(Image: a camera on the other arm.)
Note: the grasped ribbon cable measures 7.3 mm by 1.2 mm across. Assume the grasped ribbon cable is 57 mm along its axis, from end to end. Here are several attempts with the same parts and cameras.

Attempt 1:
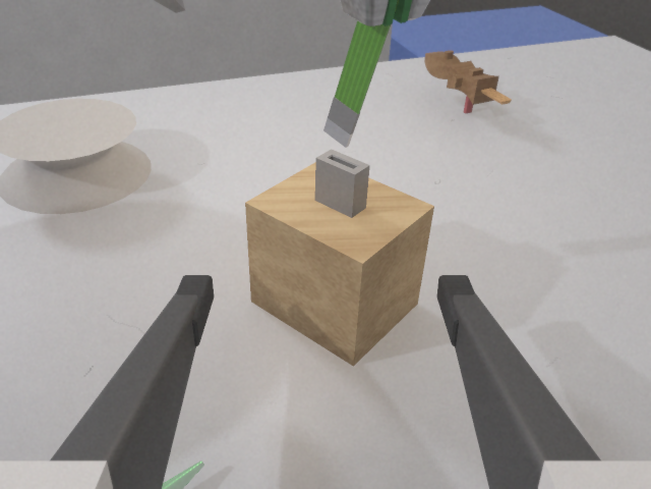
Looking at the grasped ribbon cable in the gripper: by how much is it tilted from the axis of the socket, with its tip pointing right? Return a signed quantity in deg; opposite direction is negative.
-12.5
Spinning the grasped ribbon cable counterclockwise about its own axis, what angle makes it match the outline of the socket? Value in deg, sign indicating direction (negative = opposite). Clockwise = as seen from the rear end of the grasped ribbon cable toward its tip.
0.1

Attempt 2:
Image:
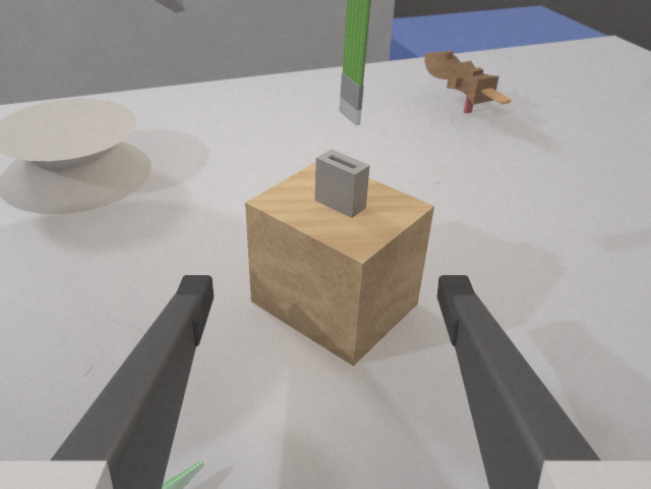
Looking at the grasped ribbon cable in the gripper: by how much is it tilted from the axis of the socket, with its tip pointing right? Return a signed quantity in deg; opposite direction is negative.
-0.9
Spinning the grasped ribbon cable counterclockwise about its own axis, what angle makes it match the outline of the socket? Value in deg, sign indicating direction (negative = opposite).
18.9

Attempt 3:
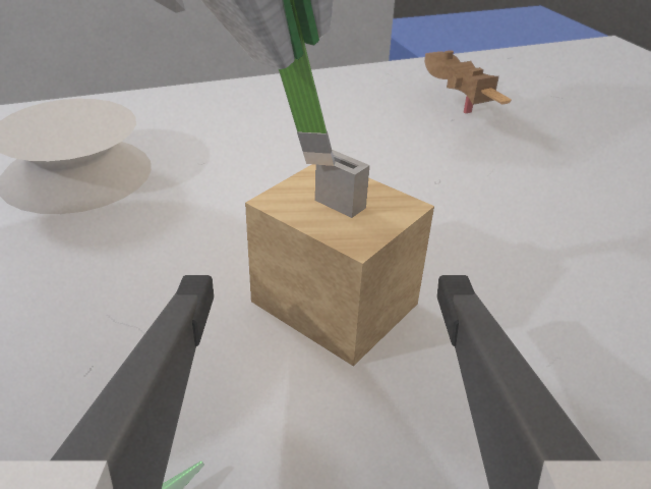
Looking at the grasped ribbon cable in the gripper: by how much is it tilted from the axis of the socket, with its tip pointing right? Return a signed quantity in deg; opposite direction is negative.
12.8
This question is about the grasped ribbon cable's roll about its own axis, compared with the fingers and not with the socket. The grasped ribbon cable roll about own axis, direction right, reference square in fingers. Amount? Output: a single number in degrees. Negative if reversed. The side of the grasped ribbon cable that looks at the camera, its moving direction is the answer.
20.0
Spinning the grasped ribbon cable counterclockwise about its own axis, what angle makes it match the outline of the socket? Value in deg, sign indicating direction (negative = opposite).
-20.0

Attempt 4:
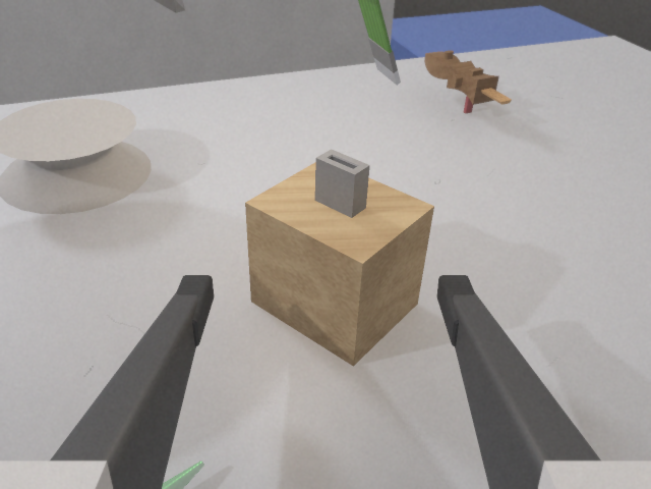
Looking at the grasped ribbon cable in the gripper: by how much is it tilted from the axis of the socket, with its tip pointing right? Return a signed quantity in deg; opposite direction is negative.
15.5
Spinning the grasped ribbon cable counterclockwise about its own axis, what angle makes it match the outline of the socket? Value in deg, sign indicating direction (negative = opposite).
18.2

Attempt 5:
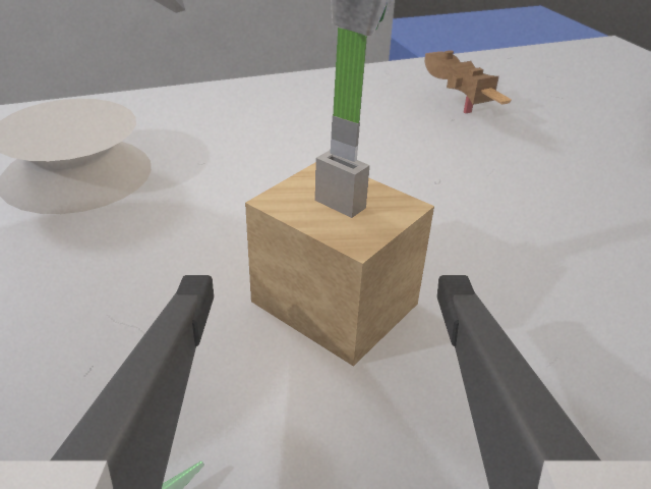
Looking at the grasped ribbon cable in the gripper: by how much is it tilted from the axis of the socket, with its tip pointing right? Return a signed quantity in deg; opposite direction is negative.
-0.8
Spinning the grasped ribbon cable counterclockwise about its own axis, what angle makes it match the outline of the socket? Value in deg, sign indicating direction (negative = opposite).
-3.8

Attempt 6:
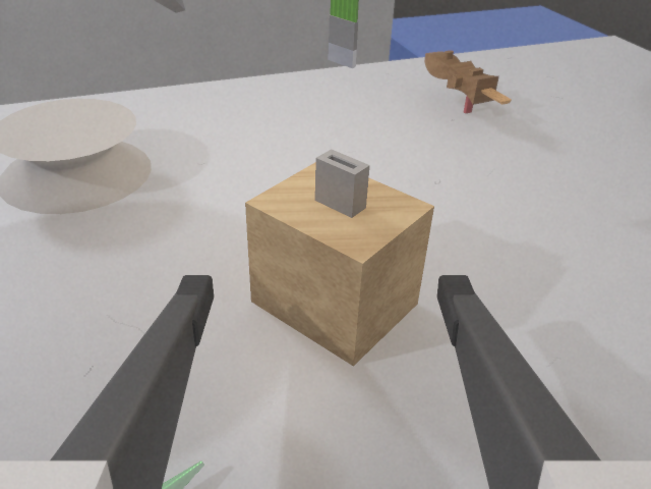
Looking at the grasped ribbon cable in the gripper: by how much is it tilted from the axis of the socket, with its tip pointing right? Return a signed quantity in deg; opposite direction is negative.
0.3
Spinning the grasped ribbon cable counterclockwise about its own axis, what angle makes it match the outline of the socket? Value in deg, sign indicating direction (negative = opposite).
3.4

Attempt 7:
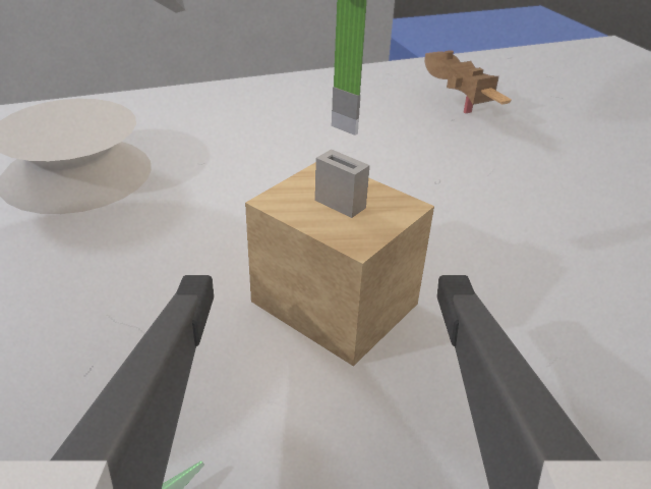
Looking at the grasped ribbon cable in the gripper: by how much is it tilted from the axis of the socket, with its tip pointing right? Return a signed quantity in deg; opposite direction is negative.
0.0
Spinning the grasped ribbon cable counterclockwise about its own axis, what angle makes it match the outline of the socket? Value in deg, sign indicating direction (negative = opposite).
0.0

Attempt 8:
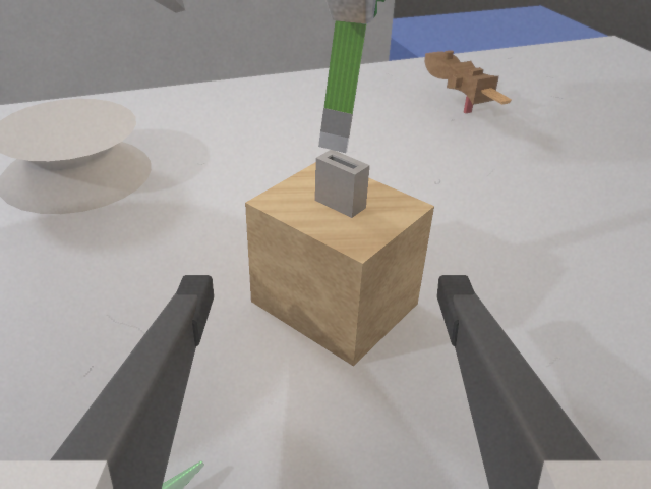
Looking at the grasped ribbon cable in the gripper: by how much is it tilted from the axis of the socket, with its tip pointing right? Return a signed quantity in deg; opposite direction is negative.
-5.4
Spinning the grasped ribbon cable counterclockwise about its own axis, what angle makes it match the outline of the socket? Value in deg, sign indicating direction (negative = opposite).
-20.3
